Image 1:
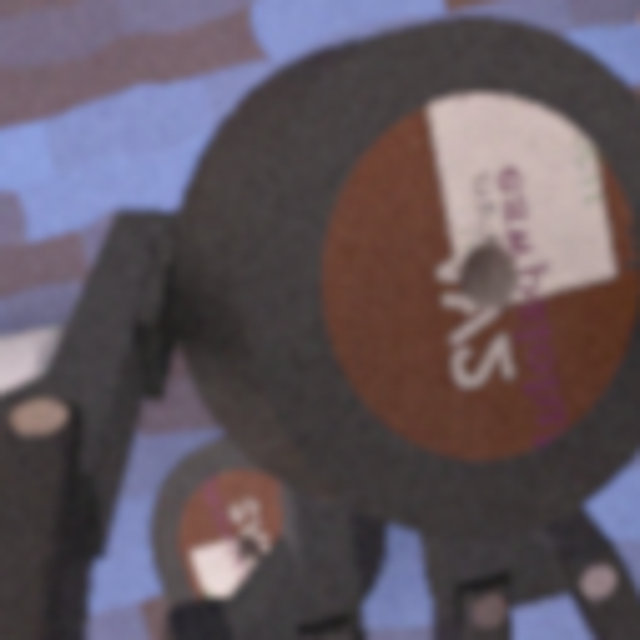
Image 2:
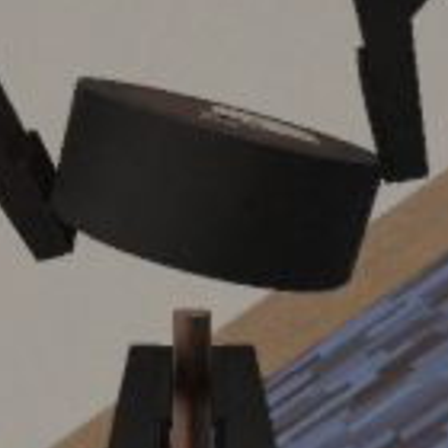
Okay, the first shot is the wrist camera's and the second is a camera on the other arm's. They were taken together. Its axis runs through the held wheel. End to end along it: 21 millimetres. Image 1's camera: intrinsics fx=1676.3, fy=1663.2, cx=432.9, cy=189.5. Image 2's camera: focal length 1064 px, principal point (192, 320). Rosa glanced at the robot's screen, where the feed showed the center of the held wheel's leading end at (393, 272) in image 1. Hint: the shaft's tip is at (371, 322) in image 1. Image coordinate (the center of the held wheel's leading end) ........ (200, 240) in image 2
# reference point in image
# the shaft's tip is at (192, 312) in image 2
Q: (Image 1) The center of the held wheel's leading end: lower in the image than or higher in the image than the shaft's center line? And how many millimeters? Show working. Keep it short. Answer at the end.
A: Leading end at (393, 272), shaft at (371, 322)
Gap along the axis ≈ 11.5 mm
Pushed straight on, it lands at (372, 270)
Its miss has a component of 52.0 px up in the image
Scale that way ≈ 8.4 px/mm
Offset = 52.0 / 8.4 = 6.2 mm
=> Higher, 6.2 mm
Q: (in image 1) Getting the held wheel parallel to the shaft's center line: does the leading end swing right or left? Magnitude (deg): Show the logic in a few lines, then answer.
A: Leading end at (393, 272)
20 mm back along its center line: (482, 276)
If it were straight, that would be at (435, 275)
The difference has a component of 49.1 px right
At about 9.63 px/mm, that's 49.1 / 9.63 = 5.1 mm
Its rear end leans asin(5.1 / 20) = 15° that way, so its leading end points left
=> Right, 15 degrees
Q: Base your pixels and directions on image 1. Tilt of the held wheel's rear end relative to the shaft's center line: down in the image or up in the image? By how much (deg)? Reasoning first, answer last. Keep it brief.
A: Leading end at (393, 272)
20 mm back along its center line: (482, 276)
If it were straight, that would be at (435, 275)
The difference has a component of 1.2 px down in the image
At about 9.87 px/mm, that's 1.2 / 9.87 = 0.1 mm
Its rear end leans asin(0.1 / 20) = 0° that way
=> 0 degrees
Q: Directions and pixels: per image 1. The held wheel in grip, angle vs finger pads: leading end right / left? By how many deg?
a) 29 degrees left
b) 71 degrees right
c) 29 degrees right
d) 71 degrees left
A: a
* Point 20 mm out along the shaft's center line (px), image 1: (408, 331)
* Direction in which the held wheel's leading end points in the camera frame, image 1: [-0.47, 0.02, 0.88]
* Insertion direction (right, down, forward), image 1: [-0.23, 0.03, 0.97]
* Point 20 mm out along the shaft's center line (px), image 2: (192, 194)
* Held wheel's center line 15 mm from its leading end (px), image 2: (222, 155)
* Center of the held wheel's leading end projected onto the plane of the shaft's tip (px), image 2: (200, 305)
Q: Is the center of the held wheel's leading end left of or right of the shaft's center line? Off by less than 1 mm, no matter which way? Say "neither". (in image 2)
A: Right
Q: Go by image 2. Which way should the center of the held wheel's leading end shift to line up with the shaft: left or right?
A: Left
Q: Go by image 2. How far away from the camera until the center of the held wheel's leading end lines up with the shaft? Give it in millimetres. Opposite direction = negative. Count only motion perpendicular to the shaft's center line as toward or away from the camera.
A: -6.0
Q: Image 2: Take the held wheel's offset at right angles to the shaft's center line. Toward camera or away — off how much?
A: 6.0 mm away from the camera.
